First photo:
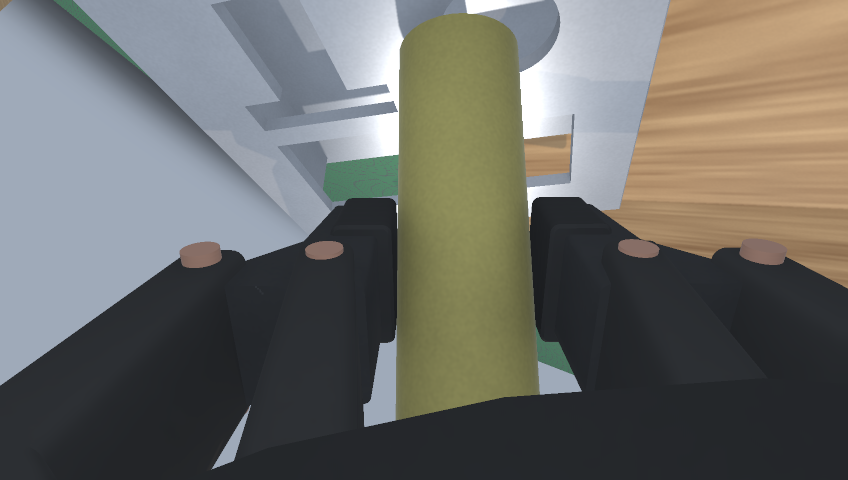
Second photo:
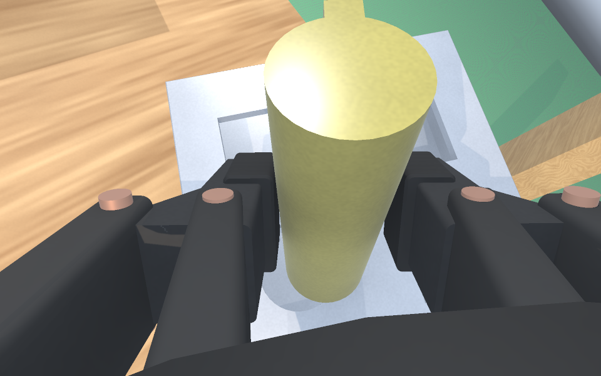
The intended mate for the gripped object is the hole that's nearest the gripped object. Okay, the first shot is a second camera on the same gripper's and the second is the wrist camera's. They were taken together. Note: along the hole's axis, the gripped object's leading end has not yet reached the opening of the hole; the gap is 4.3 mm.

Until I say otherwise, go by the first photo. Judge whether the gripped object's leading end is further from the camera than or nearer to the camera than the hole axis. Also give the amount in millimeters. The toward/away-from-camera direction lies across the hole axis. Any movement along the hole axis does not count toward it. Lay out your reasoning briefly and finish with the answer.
Leading end at (458, 55), hole at (498, 33)
Gap along the axis ≈ 4.3 mm
Pushed straight in, it lands at (458, 39)
Its miss has a component of 3.4 px further from the camera
Scale that way ≈ 4.04 px/mm
Offset = 3.4 / 4.04 = 0.8 mm
So: 0.8 mm further

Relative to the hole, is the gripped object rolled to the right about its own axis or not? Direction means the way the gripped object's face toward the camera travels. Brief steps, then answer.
Across its leading end, its midline runs from (399, 55) to (516, 54)
Matched to the hole, that would run from (402, 63) to (517, 45)
So it's rolled about 13° to the right
So: yes

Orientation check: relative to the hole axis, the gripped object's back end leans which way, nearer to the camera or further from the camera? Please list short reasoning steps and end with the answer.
If it were straight, the gripped object would be seen about 43° from end-on
It's seen about 54° from end-on
Its back end leans 54 - 43 = 11° further from the camera, so its leading end points nearer to the camera
So: further

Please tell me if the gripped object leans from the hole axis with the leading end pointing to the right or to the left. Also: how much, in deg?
0 degrees
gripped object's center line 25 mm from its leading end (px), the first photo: (461, 170)
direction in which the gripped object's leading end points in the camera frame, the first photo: [0.00, -0.97, 0.26]
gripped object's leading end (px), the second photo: (324, 263)
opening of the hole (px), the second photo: (298, 271)
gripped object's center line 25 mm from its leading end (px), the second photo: (328, 229)
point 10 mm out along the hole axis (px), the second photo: (298, 267)
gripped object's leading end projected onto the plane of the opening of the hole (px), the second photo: (323, 265)
